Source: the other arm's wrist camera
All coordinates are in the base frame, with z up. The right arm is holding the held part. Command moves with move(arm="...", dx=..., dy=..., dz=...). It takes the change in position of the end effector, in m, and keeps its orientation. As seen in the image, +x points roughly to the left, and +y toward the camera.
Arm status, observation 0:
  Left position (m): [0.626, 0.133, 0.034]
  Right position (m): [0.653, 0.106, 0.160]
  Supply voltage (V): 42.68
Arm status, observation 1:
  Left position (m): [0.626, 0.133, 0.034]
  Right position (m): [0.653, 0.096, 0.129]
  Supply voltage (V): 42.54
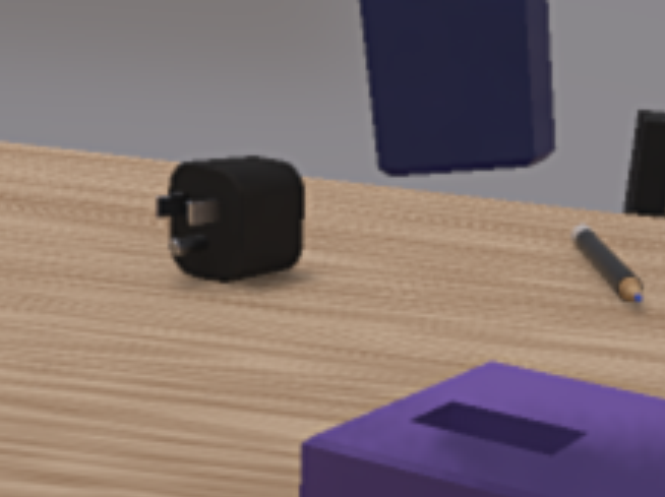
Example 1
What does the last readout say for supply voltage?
42.54 V
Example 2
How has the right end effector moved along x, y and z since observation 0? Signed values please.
[0.000, -0.010, -0.031]
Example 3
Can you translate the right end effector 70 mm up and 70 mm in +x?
move(arm="right", dx=0.070, dy=0.000, dz=0.070)
